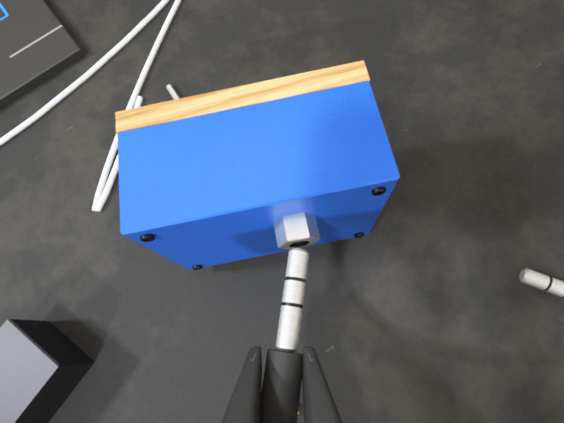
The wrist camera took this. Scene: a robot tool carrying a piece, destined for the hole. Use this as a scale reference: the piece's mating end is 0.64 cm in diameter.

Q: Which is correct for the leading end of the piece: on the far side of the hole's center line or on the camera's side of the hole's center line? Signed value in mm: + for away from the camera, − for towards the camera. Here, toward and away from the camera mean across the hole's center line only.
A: -4
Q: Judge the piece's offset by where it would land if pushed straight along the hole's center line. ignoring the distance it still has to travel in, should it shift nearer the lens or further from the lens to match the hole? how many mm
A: further from the lens, 4 mm
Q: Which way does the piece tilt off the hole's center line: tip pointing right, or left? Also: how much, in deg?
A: Right, 19°
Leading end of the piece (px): (299, 249)
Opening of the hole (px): (299, 244)
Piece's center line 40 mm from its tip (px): (281, 389)
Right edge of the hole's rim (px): (309, 242)
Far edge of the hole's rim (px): (299, 246)
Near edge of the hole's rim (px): (298, 241)
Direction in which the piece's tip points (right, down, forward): [0.14, -0.94, 0.31]
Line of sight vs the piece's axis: 77°
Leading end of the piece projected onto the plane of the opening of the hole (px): (297, 241)
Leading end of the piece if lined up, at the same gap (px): (301, 252)
